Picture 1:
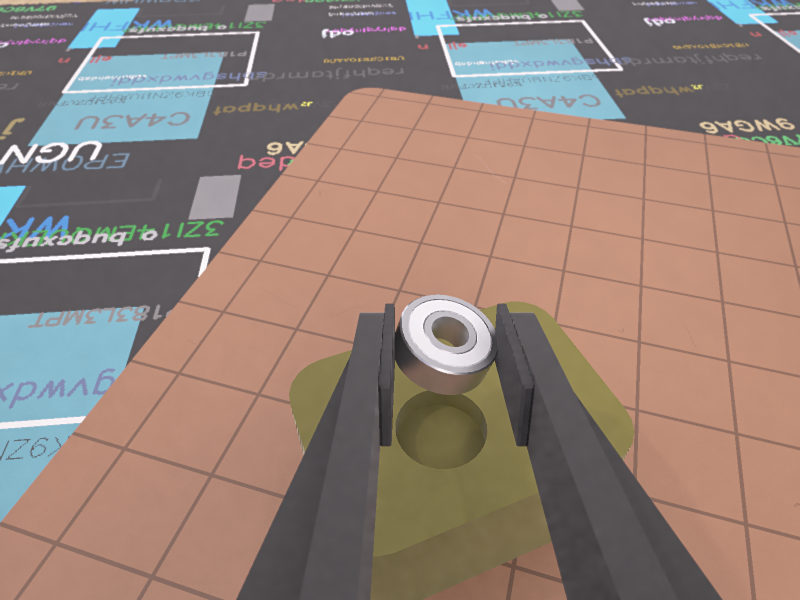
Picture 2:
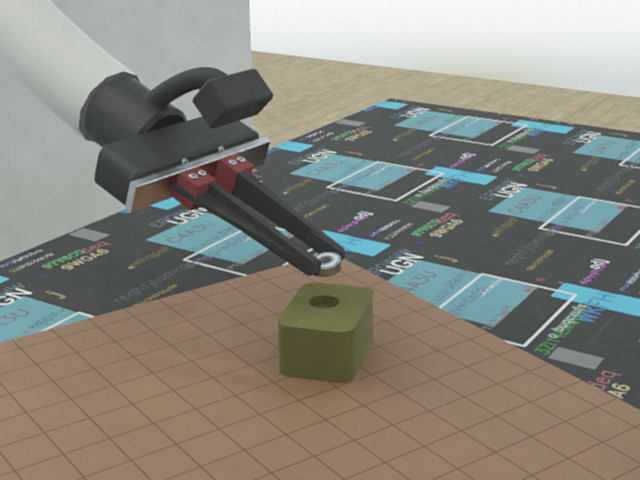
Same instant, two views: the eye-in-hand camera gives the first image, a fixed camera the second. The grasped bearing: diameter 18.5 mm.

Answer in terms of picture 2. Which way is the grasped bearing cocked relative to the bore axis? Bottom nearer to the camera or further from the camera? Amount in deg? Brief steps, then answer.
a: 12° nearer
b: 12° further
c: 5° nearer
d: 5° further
Bottom at (327, 268)
10 mm back along its center line: (324, 255)
If it were straight, that would be at (327, 253)
The difference has a component of 1.2 px nearer to the camera
At about 0.61 px/mm, that's 1.2 / 0.61 = 2.0 mm
Its rear end leans asin(2.0 / 10) = 12° that way, so its bottom points further from the camera
So: b

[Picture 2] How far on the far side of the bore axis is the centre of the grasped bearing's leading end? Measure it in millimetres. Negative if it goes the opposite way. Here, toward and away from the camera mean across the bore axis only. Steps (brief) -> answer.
Picture 2: bottom at (327, 268), bore at (324, 301)
Picture 1: bottom at (440, 352), bore at (441, 426)
Let g be the gap along the axis, d the offset away from picture 2's camera, and s the offset to the right in picture 2
s ≈ 2.1 mm
In picture 2 it looks 20.3 mm out along the axis: 0.91 g + 0.41 d = 20.3
In picture 1 it looks 13.4 mm out along the axis: 0.53 g - 0.59 d + 0.61 s = 13.4
Solving: g = 22.5 mm, d = -0.4 mm
So: -0.4

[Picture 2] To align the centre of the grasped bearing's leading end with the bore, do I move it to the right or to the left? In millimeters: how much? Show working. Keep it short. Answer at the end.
Bottom at (327, 268), bore at (324, 301)
Gap along the axis ≈ 22.5 mm
Pushed straight in, it lands at (327, 302)
Its miss has a component of 3.4 px to the right
Scale that way ≈ 1.61 px/mm
Offset = 3.4 / 1.61 = 2.1 mm
So: 2.1 mm left

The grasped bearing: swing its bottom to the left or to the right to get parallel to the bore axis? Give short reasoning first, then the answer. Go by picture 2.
Bottom at (327, 268)
10 mm back along its center line: (324, 255)
If it were straight, that would be at (327, 253)
The difference has a component of 2.6 px to the left
At about 1.64 px/mm, that's 2.6 / 1.64 = 1.6 mm
Its rear end leans asin(1.6 / 10) = 9° that way, so its bottom points to the right
So: Left

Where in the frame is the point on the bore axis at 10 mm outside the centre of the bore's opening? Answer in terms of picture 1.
(443, 399)

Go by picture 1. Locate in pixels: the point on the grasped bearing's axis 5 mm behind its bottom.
(448, 336)

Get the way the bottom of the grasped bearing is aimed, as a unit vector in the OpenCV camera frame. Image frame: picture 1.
[-0.25, 0.67, 0.70]

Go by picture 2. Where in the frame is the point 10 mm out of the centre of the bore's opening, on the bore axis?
(324, 286)

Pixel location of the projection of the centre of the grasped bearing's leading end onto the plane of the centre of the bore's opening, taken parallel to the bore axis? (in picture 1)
(436, 419)
